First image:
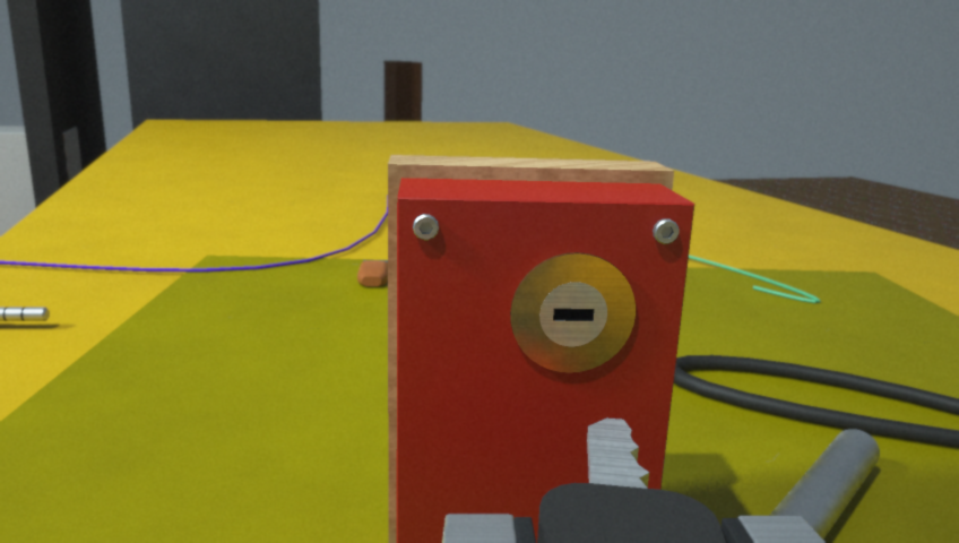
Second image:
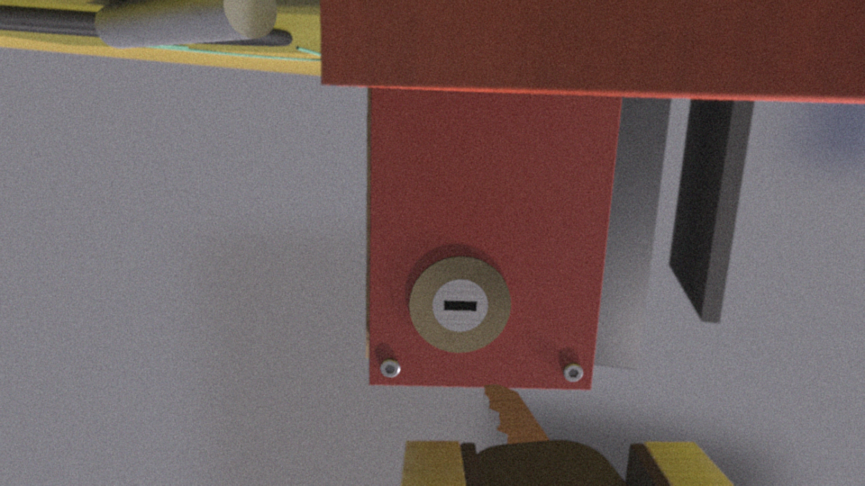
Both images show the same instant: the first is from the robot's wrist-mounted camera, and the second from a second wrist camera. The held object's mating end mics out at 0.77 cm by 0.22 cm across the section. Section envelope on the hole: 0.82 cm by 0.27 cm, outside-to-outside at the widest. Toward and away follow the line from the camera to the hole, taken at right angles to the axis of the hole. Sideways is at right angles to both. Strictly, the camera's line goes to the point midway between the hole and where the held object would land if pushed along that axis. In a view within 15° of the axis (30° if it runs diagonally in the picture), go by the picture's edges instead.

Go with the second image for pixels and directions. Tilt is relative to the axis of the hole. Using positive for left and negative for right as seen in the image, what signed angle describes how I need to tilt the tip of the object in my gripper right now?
-10°
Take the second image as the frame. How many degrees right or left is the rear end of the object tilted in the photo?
10° right.
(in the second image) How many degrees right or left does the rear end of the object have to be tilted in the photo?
10° left.
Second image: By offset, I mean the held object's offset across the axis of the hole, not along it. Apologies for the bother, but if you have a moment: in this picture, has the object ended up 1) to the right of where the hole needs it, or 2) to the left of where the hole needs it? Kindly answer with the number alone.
1
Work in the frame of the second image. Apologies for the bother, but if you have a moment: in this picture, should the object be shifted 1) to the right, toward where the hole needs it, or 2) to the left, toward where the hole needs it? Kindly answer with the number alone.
2
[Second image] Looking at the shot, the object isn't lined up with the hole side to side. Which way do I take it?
Left
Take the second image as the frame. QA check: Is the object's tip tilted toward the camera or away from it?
The tip is tilted 3° toward the camera.
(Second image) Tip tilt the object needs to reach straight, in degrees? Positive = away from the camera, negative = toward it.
+3°
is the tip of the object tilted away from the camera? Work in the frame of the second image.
no
